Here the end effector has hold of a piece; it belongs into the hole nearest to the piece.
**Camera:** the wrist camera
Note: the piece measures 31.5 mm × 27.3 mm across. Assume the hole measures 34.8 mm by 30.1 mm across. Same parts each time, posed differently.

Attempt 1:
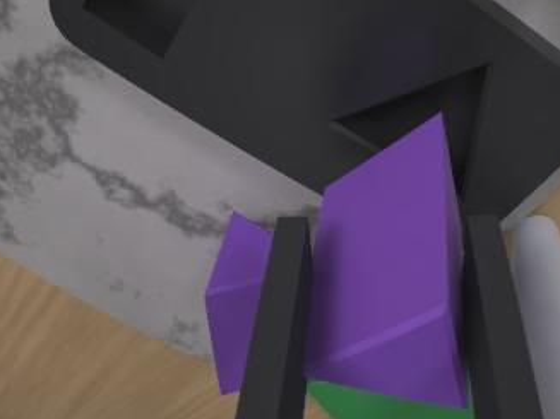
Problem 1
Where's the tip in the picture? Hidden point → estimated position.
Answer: (409, 175)

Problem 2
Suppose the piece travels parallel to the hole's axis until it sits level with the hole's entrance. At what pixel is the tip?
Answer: (409, 154)

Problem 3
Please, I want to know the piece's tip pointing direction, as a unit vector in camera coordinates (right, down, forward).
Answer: [0.05, -0.54, 0.84]

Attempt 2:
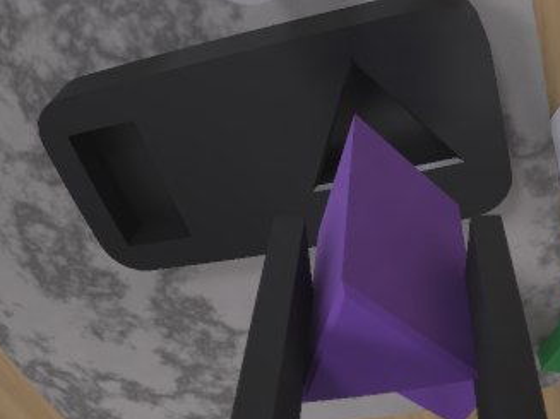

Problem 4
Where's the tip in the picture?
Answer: (377, 183)

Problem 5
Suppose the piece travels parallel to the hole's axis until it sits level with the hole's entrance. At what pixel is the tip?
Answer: (378, 142)

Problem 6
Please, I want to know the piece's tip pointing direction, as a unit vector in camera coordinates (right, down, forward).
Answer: [0.00, -0.46, 0.89]

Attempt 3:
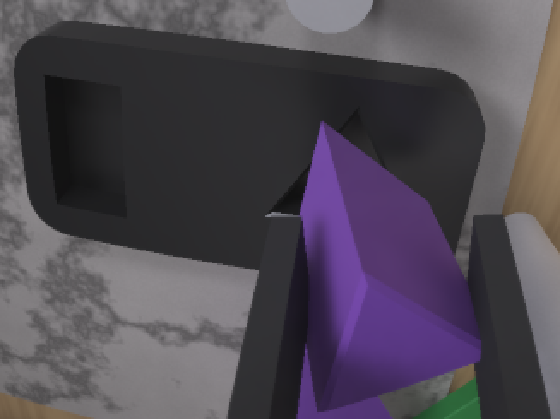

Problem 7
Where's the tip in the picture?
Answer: (347, 190)

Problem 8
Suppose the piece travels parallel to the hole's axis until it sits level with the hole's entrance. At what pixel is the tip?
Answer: (349, 158)

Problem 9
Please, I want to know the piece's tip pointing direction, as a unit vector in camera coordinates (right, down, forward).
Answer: [-0.21, -0.40, 0.89]

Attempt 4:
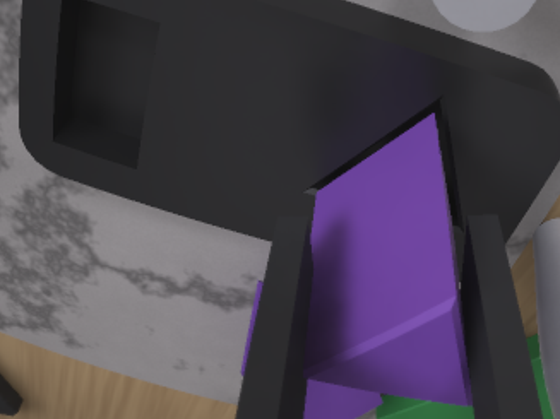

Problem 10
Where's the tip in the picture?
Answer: (401, 177)

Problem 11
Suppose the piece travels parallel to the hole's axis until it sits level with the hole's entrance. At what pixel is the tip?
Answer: (401, 176)

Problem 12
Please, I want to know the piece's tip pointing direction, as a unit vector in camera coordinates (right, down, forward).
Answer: [0.00, -0.52, 0.86]

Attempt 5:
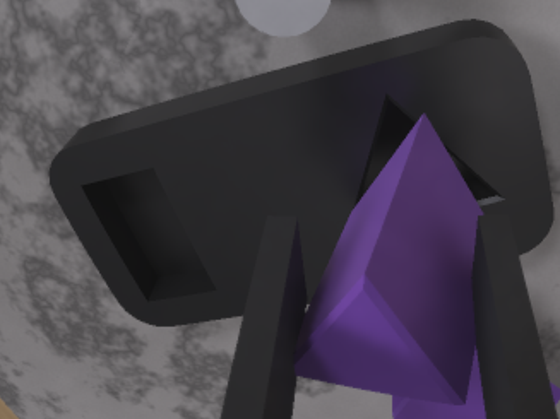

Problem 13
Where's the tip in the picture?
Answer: (423, 185)

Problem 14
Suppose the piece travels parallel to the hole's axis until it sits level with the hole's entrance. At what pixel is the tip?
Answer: (421, 171)

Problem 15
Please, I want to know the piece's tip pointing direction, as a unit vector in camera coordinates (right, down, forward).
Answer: [0.23, -0.45, 0.87]

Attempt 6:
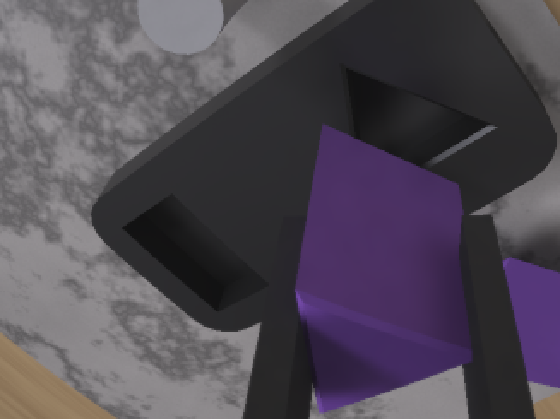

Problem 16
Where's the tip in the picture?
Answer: (372, 184)

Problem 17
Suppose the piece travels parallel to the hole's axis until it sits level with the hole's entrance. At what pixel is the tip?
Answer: (373, 153)

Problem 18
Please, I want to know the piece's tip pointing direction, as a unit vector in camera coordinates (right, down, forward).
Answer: [0.00, -0.45, 0.89]

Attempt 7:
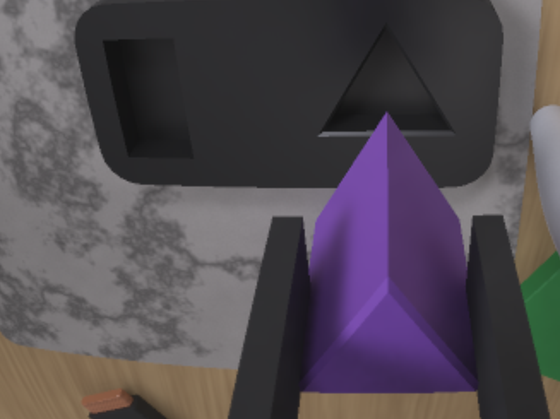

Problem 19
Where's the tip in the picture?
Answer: (387, 184)

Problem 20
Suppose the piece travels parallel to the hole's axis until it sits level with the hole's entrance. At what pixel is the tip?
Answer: (387, 100)

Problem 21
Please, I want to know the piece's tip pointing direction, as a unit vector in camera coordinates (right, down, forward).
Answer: [0.00, -0.45, 0.89]

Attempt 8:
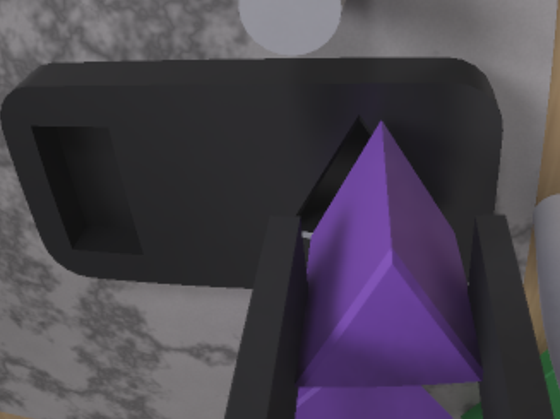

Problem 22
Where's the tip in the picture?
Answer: (382, 196)

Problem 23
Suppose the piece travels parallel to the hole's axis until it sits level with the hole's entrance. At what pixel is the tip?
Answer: (382, 187)

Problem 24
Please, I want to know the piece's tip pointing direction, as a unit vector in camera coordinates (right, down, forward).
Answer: [-0.04, -0.33, 0.94]
